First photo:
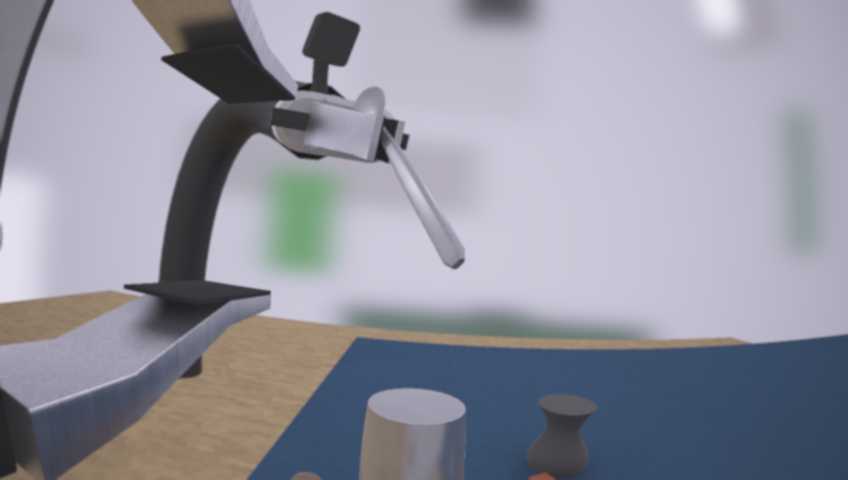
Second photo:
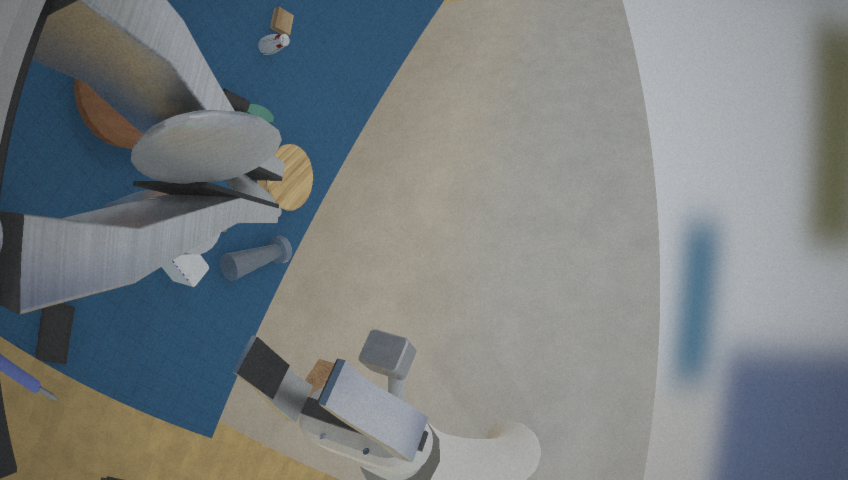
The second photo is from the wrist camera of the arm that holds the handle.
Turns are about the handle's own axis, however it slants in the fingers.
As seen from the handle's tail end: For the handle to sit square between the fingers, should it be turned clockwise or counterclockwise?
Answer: clockwise

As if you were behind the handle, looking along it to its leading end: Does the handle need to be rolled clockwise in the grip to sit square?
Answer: yes
